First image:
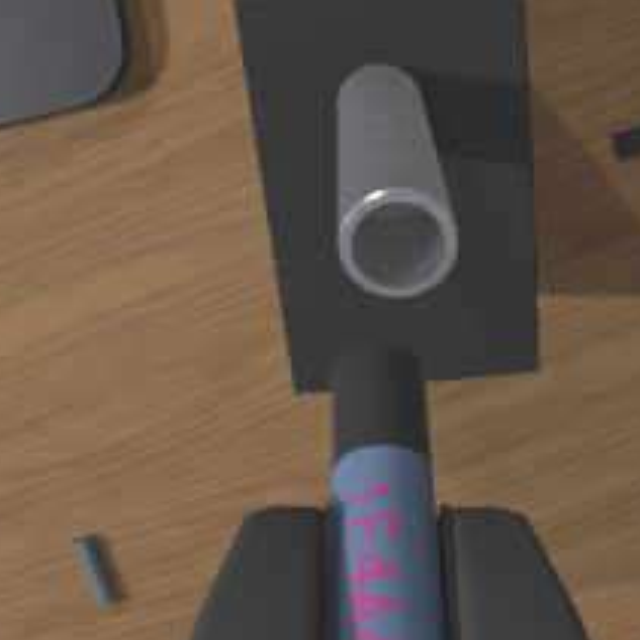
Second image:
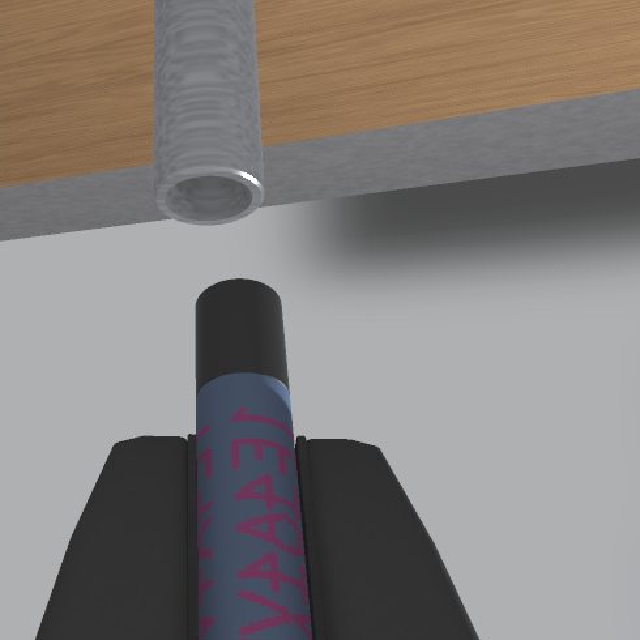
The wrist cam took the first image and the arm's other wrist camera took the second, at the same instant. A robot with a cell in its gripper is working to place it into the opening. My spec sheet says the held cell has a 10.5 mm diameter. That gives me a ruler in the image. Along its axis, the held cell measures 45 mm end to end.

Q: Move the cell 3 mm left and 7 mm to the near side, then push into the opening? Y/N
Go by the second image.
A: No. That move goes the wrong way. Swing the cell's tail end 17° to the far side, pivoting on its leading end. Move the cell 3 mm left and 7 mm to the far side. Then push it straight in.
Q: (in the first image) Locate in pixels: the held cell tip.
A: [378, 373]
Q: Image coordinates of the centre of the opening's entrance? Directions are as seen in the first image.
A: [398, 245]
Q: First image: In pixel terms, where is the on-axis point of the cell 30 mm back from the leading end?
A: [387, 607]
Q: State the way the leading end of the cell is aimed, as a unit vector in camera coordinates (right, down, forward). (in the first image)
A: [0.02, -0.72, 0.70]
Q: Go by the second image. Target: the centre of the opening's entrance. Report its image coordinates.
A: [208, 199]
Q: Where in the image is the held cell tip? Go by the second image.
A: [238, 305]
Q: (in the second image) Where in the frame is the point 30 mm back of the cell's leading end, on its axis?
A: [249, 530]
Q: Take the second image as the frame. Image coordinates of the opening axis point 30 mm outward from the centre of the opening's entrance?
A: [213, 408]
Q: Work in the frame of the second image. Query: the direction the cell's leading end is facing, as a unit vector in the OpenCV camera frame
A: [0.02, -0.72, 0.70]
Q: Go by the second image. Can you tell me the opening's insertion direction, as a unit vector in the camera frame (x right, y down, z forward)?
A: [0.00, -0.89, 0.46]
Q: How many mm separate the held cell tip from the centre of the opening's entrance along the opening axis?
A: 19 mm
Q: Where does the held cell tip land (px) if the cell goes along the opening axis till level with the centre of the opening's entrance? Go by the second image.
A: [233, 170]
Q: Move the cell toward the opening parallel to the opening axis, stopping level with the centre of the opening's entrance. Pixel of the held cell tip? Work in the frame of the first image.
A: [373, 295]
